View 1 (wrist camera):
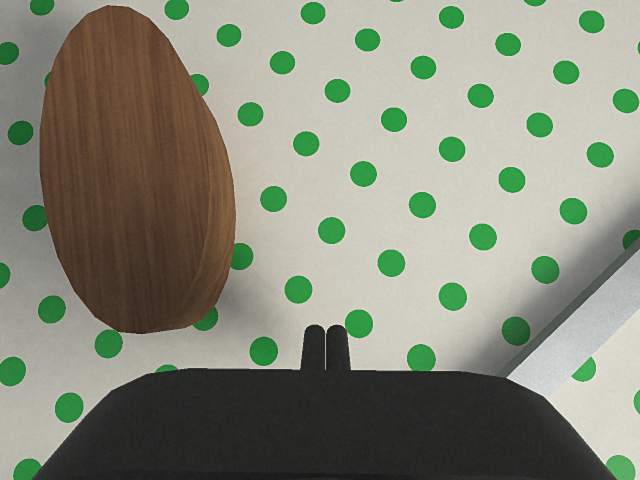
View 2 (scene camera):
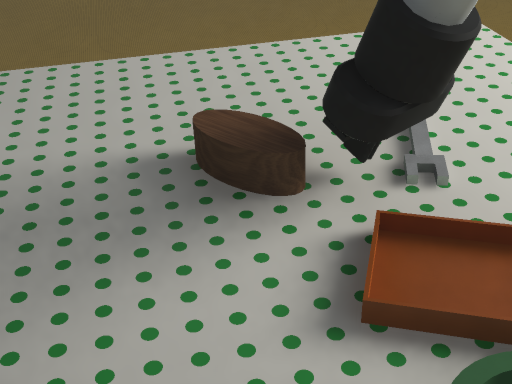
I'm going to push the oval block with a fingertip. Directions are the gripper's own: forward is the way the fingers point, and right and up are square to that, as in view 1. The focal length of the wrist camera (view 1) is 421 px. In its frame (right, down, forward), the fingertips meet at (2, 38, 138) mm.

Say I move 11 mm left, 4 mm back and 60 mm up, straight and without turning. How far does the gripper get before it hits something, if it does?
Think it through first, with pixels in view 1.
Path of the gripper's tip: (325, 355) to (288, 172)
Height above the table: 17 mm to 44 mm
Nothing is in the way.
Answer: All the way

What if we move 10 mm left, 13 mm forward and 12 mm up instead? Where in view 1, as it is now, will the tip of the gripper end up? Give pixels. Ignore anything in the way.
(297, 306)

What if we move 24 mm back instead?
(325, 399)

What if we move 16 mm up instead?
(325, 311)

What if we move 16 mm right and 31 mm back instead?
(386, 417)
